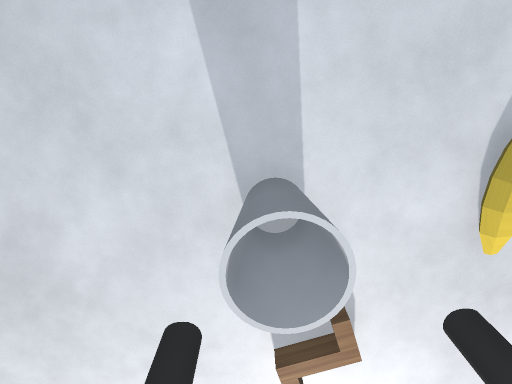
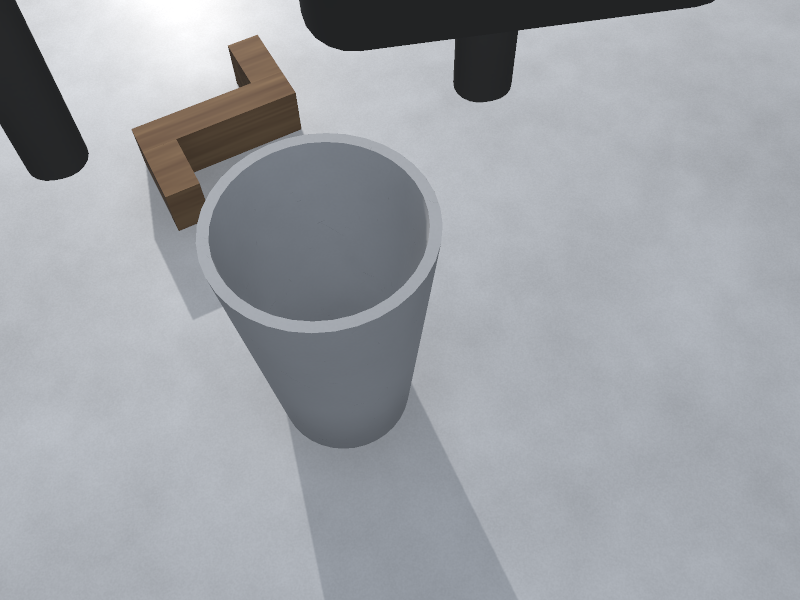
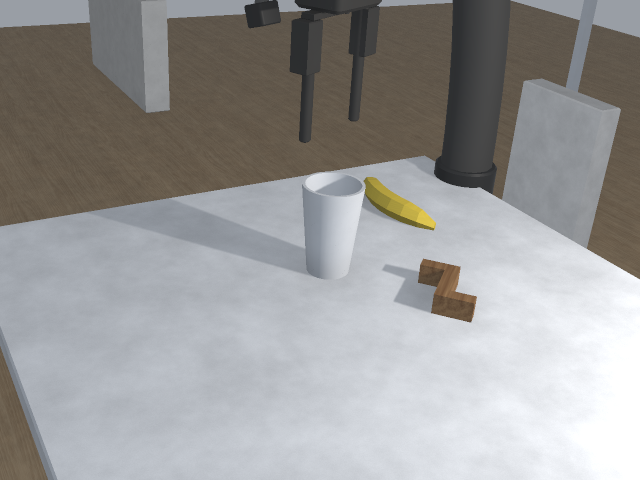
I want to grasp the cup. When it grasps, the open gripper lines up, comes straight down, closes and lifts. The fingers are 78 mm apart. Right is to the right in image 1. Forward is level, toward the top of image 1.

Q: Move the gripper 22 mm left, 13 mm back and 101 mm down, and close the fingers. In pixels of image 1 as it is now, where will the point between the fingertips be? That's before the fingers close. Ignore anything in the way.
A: (253, 237)

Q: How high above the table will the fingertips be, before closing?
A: 59 mm

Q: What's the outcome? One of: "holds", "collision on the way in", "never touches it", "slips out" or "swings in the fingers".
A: collision on the way in

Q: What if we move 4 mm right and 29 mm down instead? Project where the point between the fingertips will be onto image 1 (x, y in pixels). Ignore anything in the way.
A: (318, 279)

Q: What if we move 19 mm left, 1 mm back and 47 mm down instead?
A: (260, 260)

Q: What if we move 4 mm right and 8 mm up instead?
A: (340, 342)
